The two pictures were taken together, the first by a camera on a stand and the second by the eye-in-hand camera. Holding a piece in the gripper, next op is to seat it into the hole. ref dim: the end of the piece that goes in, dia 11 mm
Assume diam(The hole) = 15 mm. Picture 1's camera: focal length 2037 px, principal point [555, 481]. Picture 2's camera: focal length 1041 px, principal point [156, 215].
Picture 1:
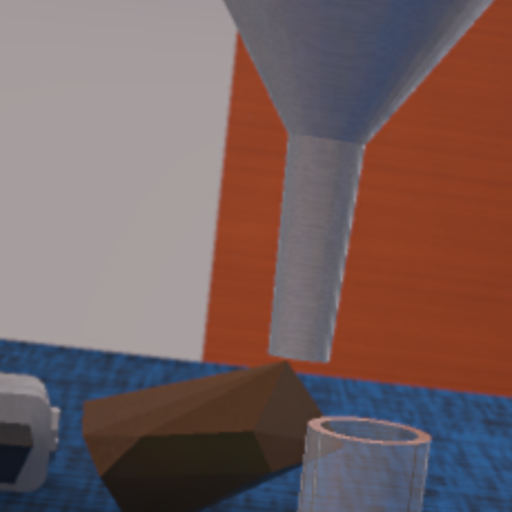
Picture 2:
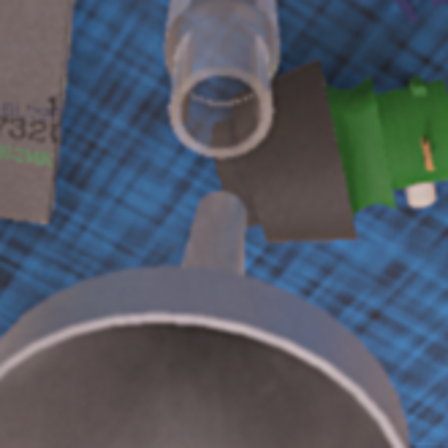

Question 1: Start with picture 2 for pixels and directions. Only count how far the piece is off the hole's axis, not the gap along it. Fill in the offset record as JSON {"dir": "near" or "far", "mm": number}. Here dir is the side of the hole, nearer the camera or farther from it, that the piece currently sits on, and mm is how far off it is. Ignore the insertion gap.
{"dir": "far", "mm": 14.7}
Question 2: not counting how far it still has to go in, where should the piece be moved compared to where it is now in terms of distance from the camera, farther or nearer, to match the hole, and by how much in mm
nearer, 14.7 mm
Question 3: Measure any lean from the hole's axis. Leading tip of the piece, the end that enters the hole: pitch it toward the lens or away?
Toward the lens
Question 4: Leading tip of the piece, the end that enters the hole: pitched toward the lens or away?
Away
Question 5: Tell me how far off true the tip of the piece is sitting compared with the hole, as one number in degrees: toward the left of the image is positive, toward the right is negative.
-4°
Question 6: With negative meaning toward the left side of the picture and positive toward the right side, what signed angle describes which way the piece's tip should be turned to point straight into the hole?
-4°
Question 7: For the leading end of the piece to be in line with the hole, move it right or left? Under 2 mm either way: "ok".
ok
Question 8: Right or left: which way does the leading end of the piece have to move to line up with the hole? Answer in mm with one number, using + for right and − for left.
-0.3
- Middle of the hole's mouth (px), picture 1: [369, 430]
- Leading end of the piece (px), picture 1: [298, 357]
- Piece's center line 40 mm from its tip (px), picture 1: [334, 79]
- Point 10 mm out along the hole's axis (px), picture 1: [377, 365]
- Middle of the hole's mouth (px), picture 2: [221, 112]
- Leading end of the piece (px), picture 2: [221, 212]
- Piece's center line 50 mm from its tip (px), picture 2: [196, 382]
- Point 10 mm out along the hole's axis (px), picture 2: [220, 138]
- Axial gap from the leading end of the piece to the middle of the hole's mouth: 11.1 mm
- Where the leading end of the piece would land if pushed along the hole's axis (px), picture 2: [221, 182]
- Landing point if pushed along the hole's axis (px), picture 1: [289, 432]
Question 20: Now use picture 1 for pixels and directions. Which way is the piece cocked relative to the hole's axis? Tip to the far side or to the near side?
Near side
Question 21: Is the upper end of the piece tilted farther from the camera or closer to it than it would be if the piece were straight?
farther
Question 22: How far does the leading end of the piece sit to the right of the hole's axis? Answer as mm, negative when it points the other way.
-11.7
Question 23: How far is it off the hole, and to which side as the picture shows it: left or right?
11.7 mm to the left
